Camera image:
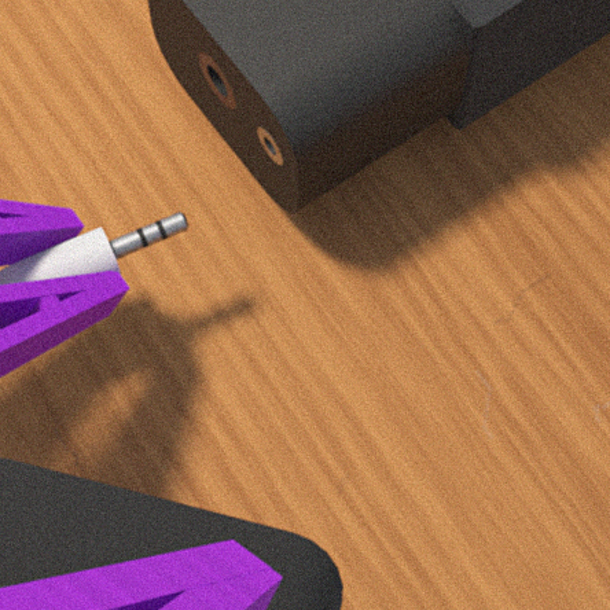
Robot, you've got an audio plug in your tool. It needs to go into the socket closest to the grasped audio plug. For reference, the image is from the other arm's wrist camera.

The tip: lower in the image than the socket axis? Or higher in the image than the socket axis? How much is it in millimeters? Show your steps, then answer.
Tip at x=186, y=219, socket at x=270, y=146
Gap along the axis ≈ 19.0 mm
Pushed straight in, it lands at x=275, y=162
Its miss has a component of 17.0 px toward the bottom of the picture
Scale that way ≈ 5.75 px/mm
Offset = 17.0 / 5.75 = 3.0 mm
Answer: Lower, 3.0 mm
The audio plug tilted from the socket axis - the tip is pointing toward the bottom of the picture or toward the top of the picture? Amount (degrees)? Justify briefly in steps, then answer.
Tip at x=186, y=219
20 mm back along its center line: x=78, y=264
If it were straight, that would be at x=88, y=282
The difference has a component of 19.8 px toward the top of the picture
At about 5.92 px/mm, that's 19.8 / 5.92 = 3.3 mm
Its tail end leans asin(3.3 / 20) = 9° that way, so its tip points toward the bottom of the picture
Answer: Down, 9°
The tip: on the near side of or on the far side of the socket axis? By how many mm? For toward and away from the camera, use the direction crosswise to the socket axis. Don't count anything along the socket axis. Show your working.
Tip at x=186, y=219, socket at x=270, y=146
Gap along the axis ≈ 19.0 mm
Pushed straight in, it lands at x=275, y=162
Its miss has a component of 4.1 px to the far side
Scale that way ≈ 1.53 px/mm
Offset = 4.1 / 1.53 = 2.7 mm
Answer: Far side, 2.7 mm
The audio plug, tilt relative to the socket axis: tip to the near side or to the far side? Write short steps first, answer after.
If it were straight, the audio plug would be seen about 79° from end-on
It's seen about 83° from end-on
Its tail end leans 83 - 79 = 4° to the far side, so its tip points to the near side
Answer: Near side
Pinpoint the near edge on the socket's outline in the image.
x=272, y=144
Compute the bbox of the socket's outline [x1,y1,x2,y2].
[264, 136, 276, 155]
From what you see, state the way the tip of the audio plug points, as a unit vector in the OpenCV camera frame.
[0.91, -0.39, 0.17]
